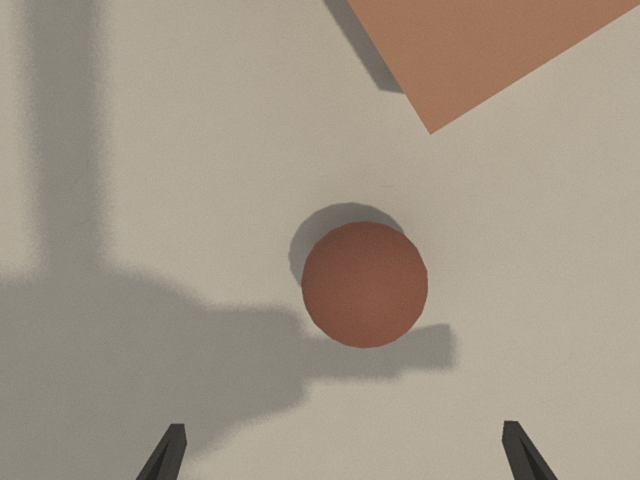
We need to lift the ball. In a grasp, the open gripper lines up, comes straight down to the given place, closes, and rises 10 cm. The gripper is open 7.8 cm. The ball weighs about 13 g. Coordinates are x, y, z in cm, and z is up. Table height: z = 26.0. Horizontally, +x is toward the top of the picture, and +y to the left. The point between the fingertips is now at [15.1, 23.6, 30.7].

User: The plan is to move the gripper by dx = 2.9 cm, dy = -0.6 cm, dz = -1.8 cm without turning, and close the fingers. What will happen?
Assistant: It slips out of the fingers as they lift.
